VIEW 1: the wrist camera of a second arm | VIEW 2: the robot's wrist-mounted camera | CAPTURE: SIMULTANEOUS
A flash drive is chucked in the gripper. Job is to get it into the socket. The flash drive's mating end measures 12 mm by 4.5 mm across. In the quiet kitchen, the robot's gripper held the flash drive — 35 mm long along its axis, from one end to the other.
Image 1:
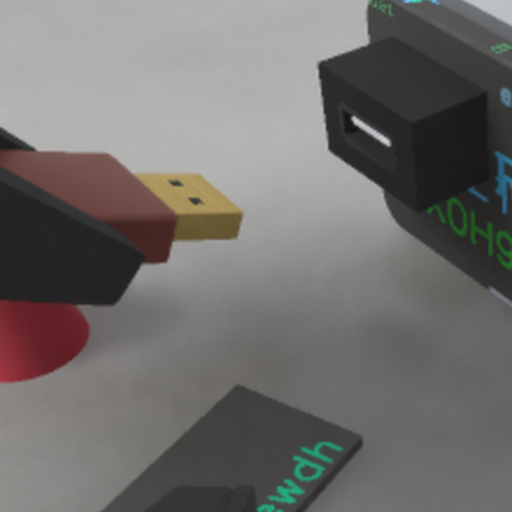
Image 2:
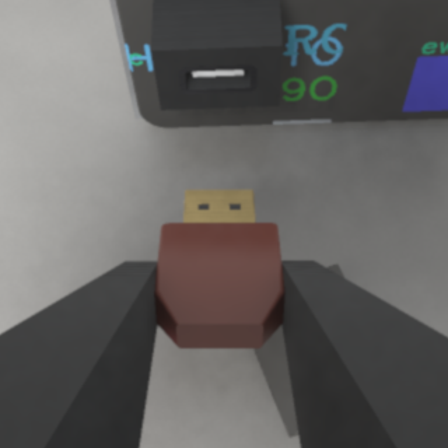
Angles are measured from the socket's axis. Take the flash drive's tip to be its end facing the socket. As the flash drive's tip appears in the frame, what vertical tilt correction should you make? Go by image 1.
Tip tilted up

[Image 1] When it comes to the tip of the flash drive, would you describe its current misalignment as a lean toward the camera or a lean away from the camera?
Away

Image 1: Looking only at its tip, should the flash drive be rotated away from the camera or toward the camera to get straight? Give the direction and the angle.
Toward the camera, 15°

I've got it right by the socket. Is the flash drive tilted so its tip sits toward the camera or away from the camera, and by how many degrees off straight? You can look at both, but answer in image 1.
Tip away from the camera, 15°

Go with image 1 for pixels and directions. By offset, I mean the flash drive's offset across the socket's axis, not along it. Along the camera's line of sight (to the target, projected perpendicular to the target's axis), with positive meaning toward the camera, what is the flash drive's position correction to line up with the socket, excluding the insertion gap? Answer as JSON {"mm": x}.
{"mm": 1}

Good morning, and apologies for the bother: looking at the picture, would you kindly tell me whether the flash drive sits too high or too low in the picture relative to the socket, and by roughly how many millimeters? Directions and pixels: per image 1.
Too low, by 1 mm
